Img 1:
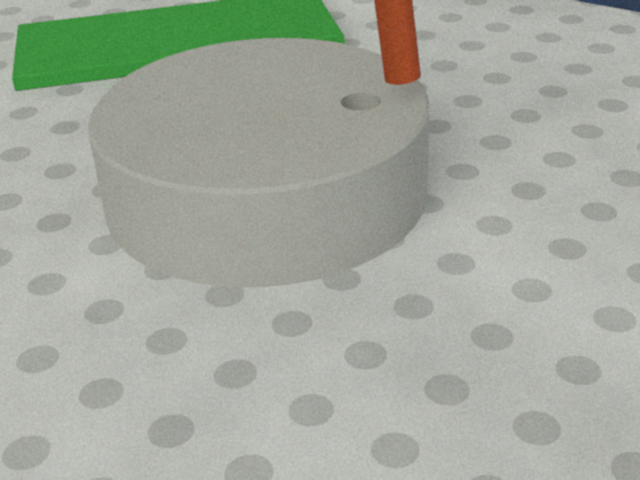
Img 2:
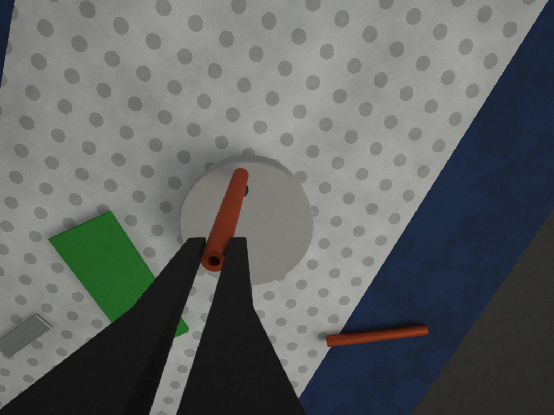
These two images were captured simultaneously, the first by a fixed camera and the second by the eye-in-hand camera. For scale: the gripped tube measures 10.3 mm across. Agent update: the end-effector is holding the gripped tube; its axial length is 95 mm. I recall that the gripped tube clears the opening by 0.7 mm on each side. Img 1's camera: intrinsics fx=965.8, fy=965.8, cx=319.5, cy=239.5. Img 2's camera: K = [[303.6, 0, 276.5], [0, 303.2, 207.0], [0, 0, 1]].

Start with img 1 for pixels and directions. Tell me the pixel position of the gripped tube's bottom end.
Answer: (402, 77)
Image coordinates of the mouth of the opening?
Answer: (360, 101)
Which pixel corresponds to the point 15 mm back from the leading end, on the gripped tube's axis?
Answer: (396, 26)
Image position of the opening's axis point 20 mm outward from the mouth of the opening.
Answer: (359, 35)
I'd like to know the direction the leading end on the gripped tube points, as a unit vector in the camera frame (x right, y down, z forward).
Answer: [0.16, 0.85, 0.50]
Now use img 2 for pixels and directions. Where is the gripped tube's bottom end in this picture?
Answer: (240, 175)
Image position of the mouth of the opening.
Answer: (240, 189)
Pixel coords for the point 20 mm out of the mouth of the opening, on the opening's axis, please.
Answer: (238, 198)
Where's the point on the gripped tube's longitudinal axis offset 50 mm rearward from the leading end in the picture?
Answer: (230, 208)
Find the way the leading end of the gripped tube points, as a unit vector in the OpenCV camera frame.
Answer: [0.00, -0.44, 0.90]
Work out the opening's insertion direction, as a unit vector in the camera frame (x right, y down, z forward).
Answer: [-0.04, -0.32, 0.95]
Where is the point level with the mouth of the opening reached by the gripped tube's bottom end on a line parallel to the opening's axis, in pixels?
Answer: (241, 172)
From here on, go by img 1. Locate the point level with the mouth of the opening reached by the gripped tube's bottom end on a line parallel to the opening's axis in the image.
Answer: (402, 105)
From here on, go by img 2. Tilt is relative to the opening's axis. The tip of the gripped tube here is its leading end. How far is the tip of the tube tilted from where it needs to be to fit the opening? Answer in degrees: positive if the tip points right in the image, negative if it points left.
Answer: +2.4°
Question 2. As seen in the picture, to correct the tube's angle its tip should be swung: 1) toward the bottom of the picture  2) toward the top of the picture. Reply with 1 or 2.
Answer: 1
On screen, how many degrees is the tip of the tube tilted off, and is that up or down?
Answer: 7.1°, up
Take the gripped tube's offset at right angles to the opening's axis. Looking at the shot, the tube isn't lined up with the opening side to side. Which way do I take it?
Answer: Left
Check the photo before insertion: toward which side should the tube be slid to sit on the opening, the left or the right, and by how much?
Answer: The left, 1.6 mm
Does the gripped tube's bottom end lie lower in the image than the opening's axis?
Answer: No
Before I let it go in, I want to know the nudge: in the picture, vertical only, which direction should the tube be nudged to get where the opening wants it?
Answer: Down
